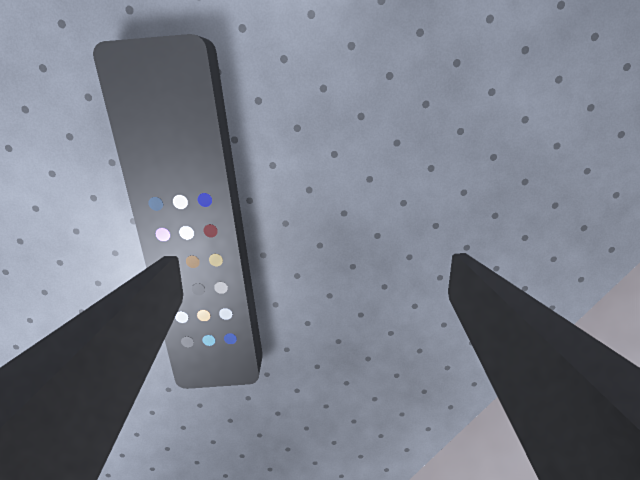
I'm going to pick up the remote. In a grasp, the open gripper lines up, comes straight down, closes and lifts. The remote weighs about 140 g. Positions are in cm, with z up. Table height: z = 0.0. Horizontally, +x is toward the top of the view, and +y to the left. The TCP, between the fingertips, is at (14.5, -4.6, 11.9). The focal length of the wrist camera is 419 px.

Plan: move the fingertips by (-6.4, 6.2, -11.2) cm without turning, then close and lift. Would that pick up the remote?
Yes.

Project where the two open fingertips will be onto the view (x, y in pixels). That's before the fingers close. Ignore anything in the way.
(143, 290) and (268, 289)

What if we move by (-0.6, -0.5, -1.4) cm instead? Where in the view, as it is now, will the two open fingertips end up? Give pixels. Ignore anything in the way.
(212, 273) and (449, 271)

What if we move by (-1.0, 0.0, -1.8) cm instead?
(201, 279) and (429, 276)
